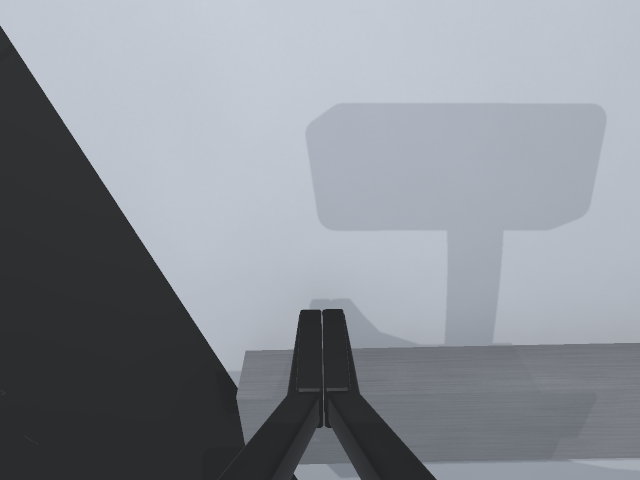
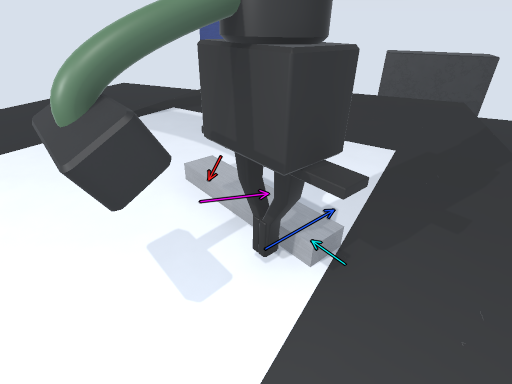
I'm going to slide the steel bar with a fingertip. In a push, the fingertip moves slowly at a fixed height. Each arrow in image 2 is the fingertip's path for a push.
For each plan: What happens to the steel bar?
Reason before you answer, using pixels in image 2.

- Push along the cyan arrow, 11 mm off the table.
Center of mass: (249, 198)
Path: (345, 264) to (312, 241)
The line of the push goes through the center of mass.
That leaves almost no lever to turn it.
Answer: It slides along with almost no turn.
